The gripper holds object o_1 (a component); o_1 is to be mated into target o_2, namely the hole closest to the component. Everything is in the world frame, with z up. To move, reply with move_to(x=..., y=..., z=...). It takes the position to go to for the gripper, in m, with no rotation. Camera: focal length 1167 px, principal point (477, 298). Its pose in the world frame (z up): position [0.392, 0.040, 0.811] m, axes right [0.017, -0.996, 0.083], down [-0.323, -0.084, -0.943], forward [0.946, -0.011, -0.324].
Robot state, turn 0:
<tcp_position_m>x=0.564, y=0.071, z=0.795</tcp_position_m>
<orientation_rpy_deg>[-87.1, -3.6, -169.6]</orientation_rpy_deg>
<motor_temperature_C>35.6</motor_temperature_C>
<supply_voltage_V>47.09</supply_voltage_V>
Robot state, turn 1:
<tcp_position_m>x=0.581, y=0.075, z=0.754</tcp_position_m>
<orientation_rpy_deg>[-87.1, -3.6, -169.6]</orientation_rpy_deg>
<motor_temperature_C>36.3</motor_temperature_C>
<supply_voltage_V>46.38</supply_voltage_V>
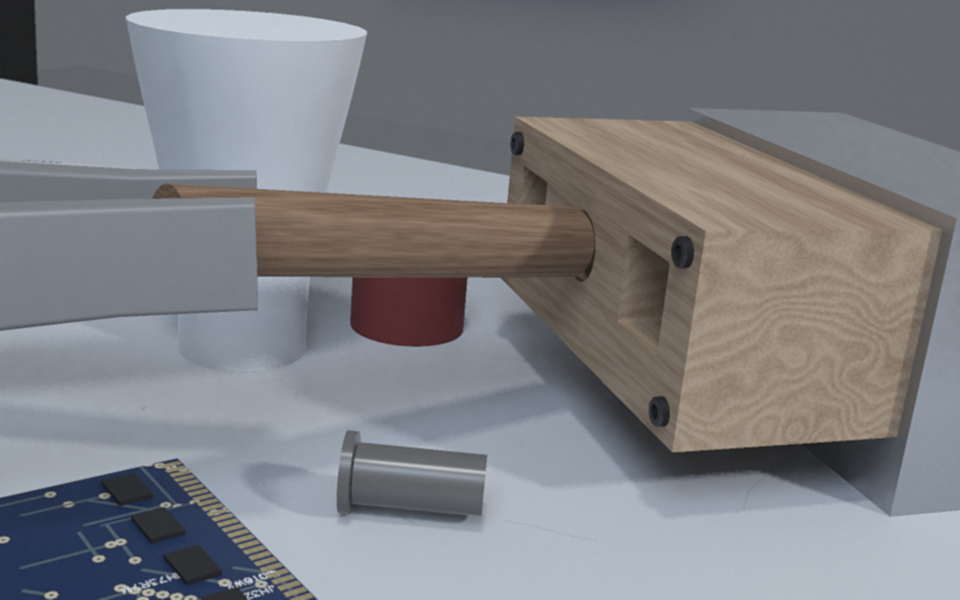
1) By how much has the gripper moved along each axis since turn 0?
x=0.017, y=0.004, z=-0.041
